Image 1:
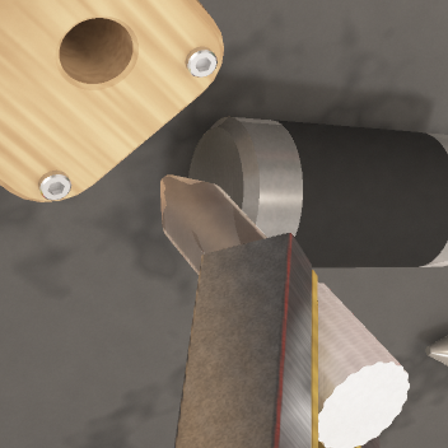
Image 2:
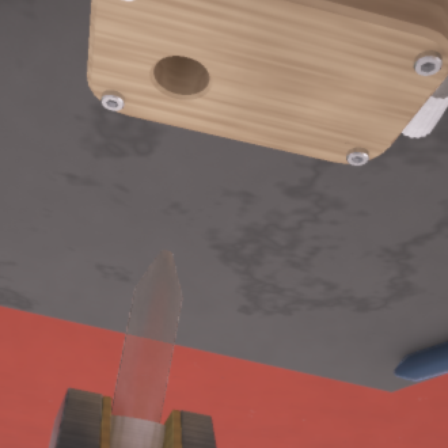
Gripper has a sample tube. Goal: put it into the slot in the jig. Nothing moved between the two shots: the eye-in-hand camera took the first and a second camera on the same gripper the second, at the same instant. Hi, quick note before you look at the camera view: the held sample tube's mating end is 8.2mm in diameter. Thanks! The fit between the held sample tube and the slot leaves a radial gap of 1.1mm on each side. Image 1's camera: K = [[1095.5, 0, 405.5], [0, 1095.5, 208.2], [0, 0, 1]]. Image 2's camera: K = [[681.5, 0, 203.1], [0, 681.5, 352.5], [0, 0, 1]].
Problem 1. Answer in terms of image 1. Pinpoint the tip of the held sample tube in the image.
[168, 182]
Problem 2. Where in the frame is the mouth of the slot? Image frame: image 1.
[97, 53]
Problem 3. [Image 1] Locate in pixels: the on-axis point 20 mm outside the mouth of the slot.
[140, 126]
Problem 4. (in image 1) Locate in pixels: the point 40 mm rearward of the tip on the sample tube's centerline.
[346, 386]
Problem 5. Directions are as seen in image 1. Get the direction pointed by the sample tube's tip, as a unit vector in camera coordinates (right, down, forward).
[-0.56, -0.50, 0.66]
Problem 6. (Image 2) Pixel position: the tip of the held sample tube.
[166, 252]
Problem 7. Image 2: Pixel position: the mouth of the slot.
[181, 78]
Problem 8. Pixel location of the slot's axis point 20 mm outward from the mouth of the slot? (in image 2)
[166, 172]
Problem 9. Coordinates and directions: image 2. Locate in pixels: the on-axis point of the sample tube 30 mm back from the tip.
[133, 426]
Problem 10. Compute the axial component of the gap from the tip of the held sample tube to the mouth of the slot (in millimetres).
35.3 mm
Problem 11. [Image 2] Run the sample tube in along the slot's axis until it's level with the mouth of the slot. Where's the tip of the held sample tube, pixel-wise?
[191, 81]
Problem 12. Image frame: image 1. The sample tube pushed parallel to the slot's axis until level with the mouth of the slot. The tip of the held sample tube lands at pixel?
[88, 45]
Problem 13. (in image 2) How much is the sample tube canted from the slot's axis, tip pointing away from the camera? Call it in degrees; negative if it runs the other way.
-7
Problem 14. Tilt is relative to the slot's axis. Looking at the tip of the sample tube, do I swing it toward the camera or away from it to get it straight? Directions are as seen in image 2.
Away
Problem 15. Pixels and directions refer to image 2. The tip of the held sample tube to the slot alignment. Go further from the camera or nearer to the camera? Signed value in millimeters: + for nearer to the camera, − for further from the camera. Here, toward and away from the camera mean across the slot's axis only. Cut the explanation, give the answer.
0.2
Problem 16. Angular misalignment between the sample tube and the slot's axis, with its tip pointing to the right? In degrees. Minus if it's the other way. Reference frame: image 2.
2
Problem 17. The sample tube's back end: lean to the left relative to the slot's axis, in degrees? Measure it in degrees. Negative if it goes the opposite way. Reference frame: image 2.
2
